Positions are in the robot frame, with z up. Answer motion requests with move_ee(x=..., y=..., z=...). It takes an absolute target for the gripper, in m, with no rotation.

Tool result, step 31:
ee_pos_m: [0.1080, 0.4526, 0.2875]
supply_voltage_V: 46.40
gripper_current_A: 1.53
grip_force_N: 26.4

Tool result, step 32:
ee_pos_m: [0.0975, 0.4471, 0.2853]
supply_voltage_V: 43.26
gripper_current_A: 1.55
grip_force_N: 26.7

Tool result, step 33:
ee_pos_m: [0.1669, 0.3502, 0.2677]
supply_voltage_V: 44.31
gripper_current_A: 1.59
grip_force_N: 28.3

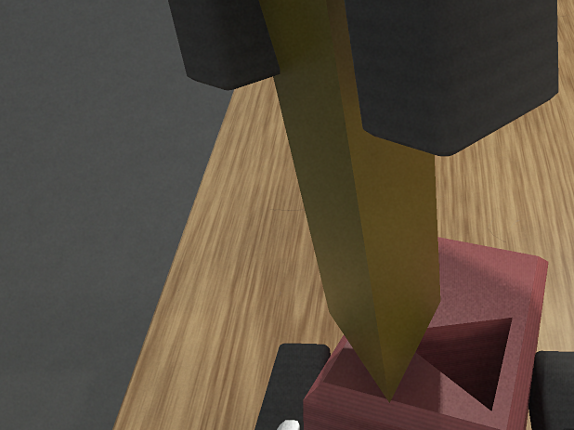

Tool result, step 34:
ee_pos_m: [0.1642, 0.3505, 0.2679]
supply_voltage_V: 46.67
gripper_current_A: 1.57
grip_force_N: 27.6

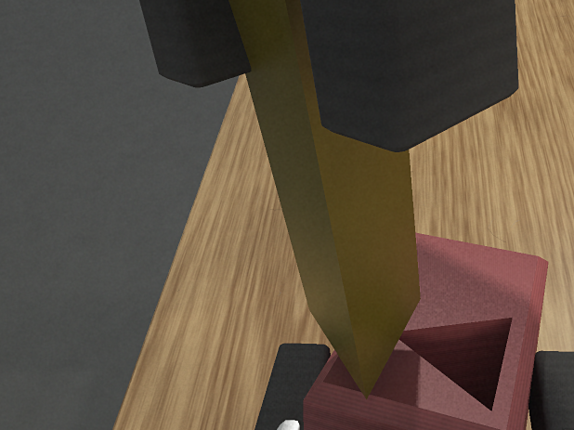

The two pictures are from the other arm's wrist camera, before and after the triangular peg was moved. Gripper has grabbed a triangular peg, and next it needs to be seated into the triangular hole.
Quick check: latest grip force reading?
27.6 N

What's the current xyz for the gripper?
[0.1642, 0.3505, 0.2679]

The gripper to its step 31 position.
move_ee(x=0.1080, y=0.4526, z=0.2875)
